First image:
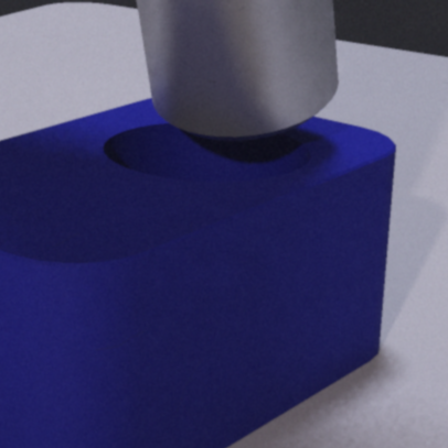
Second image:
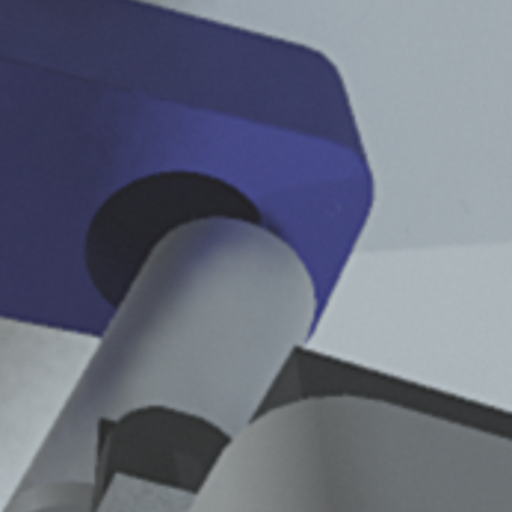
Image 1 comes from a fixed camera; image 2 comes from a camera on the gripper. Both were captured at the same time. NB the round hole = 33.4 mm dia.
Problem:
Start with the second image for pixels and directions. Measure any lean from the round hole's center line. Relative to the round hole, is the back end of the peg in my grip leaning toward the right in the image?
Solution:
No
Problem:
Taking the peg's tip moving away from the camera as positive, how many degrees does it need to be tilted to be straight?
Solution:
-4°
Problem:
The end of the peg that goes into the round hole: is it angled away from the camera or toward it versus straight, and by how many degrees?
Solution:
Away from the camera, 4°
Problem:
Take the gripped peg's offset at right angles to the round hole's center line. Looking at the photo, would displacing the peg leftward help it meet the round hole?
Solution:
Yes
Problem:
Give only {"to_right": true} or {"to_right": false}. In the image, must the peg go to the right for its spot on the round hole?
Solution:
{"to_right": false}
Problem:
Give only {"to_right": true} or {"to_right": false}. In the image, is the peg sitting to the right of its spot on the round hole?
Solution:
{"to_right": true}
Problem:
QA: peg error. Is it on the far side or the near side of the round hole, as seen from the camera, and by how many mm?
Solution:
Far side, 4 mm
